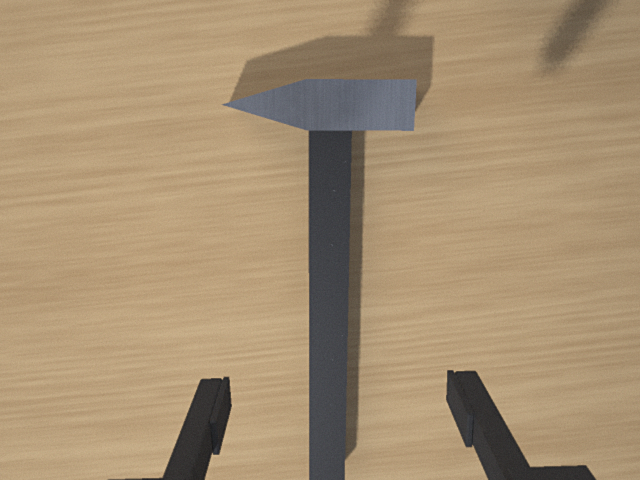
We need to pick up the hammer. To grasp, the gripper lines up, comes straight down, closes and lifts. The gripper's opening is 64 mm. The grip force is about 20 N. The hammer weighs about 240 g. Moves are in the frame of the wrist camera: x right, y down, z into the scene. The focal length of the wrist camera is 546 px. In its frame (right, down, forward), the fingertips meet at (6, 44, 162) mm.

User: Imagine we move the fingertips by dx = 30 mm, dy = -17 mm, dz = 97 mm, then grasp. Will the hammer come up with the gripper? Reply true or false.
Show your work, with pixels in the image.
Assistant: Open fingertips: (327, 298) and (462, 294)
Their height above the table: 10 mm
Way in: a finger hits the hammer at (324, 292).
Answer: false
